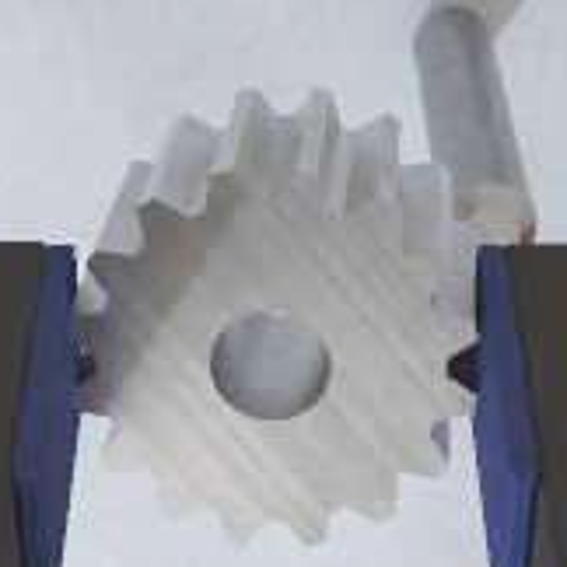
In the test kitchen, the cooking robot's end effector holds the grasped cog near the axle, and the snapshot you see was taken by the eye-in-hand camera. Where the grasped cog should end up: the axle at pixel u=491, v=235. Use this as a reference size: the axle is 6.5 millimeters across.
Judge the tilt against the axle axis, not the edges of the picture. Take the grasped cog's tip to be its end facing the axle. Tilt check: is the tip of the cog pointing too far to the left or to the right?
right
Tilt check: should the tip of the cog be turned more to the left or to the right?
left
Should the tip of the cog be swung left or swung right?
It should be swung left.
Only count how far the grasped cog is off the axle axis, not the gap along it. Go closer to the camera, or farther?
Farther.
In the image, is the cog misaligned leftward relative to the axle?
Yes
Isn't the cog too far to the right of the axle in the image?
No
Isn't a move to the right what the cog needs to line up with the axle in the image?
Yes
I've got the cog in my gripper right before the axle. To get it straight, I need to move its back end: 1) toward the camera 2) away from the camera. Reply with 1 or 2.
2
